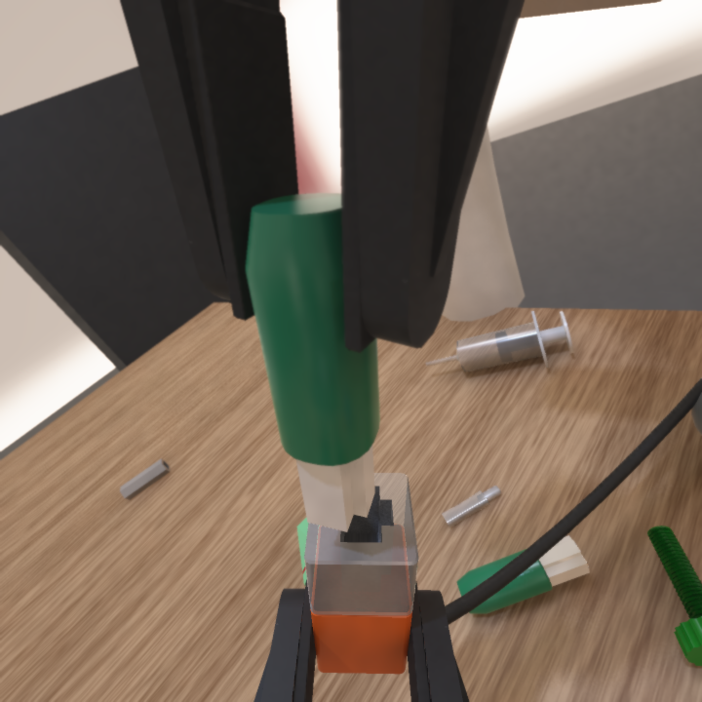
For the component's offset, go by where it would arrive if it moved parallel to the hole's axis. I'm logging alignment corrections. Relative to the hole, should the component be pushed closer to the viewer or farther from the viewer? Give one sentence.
It should be pushed farther from the viewer.

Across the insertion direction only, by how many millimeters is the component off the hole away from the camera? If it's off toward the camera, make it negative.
-3 mm

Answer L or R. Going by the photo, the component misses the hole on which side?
L

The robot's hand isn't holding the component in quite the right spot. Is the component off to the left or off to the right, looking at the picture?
It's off to the left.

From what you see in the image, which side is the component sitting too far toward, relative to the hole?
The left

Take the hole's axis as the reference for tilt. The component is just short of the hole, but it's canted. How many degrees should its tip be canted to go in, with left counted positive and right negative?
+2.9°

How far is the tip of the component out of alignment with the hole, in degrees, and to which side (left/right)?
2.9 degrees, right

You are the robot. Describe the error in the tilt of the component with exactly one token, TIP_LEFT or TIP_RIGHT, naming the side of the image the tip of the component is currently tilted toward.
TIP_RIGHT

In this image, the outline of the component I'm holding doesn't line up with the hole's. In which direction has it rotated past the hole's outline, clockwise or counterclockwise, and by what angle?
Clockwise, 16.8°.
